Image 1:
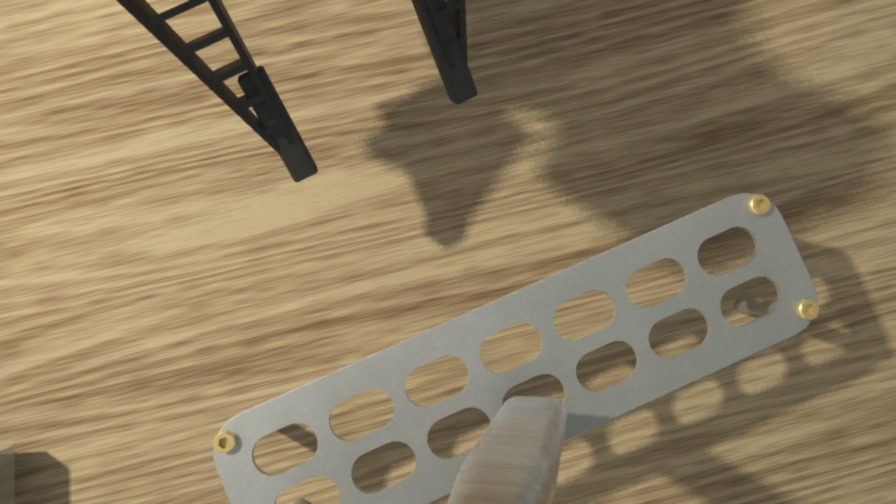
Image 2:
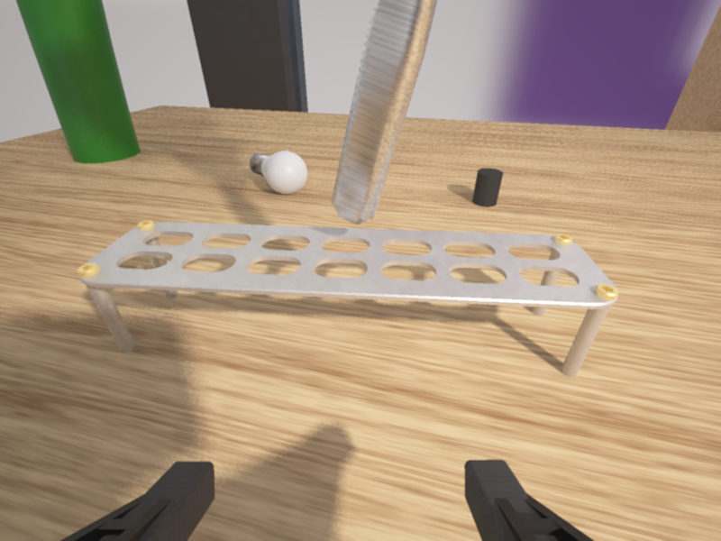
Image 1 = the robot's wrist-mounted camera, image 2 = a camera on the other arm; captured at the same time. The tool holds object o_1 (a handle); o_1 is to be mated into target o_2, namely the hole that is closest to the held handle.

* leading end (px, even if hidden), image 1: [534, 412]
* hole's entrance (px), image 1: [533, 399]
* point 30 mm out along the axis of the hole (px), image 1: [557, 424]
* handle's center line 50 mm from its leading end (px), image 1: [510, 472]
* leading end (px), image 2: [350, 217]
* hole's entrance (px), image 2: [345, 244]
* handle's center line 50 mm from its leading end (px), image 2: [390, 61]
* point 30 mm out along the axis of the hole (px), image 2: [343, 164]
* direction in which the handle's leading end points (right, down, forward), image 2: [-0.24, 0.74, 0.62]
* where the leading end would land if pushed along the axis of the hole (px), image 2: [351, 244]
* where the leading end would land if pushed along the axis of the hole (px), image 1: [527, 403]

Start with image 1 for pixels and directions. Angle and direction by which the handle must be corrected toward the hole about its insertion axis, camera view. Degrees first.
23° counterclockwise

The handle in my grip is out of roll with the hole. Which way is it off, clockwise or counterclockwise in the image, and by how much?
Clockwise, by 23°.

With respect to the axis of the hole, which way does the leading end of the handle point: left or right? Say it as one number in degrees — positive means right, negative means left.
15

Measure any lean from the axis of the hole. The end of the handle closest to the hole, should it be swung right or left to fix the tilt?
It should be swung left.

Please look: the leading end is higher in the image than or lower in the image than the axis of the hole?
lower

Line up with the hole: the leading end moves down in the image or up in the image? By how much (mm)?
up, 1.1 mm

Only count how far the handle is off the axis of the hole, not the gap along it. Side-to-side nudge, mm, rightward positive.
1.8 mm

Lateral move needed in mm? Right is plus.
1.8 mm

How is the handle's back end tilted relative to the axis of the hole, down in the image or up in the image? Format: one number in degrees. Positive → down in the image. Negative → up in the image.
0
